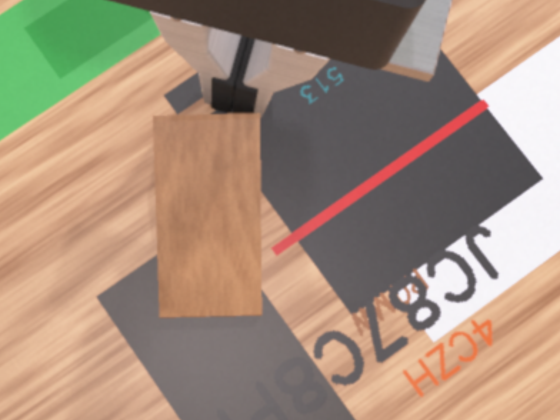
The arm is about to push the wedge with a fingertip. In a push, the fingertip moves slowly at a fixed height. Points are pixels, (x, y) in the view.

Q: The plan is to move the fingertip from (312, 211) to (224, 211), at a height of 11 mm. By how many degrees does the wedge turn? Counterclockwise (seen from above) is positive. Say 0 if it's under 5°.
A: -15
